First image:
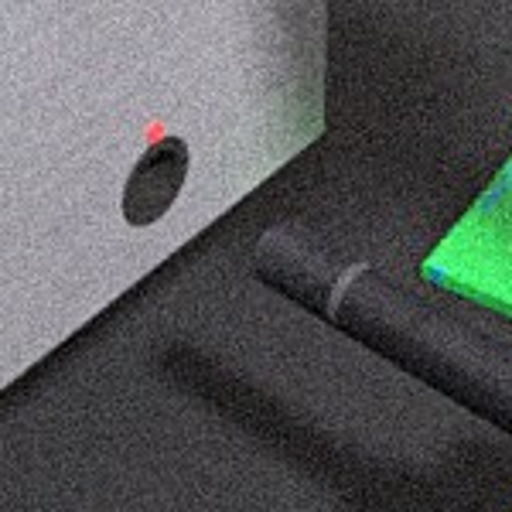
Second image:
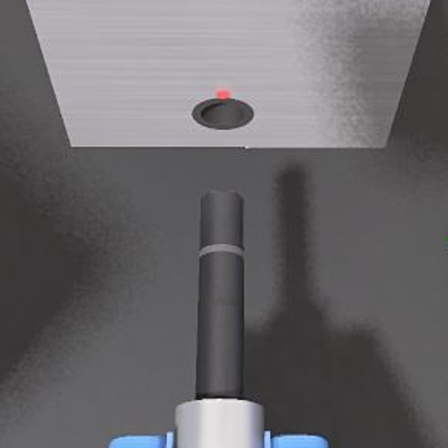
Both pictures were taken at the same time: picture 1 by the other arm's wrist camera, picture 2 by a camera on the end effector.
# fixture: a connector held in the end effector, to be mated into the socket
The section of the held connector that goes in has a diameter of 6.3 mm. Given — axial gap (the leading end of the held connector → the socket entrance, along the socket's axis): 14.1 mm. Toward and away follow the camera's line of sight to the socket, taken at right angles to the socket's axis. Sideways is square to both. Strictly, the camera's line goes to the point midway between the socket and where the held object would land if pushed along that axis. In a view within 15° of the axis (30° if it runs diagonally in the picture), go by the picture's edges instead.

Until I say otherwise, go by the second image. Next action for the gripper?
It's lined up and straight, so slide it straight in.
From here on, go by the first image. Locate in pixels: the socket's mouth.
(155, 181)
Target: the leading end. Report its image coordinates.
(268, 247)
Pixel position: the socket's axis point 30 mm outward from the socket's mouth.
(413, 333)
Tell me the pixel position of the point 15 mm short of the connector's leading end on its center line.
(404, 328)
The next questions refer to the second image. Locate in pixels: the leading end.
(222, 195)
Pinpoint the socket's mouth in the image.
(223, 114)
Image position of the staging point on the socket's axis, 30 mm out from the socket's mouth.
(221, 300)
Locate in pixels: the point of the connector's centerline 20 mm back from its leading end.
(220, 330)
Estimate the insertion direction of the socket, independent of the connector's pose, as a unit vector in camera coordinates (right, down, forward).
[-0.01, -0.81, 0.59]
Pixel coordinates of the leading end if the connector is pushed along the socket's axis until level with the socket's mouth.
(223, 114)
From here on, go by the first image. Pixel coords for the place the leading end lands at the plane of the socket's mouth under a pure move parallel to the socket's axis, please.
(156, 181)
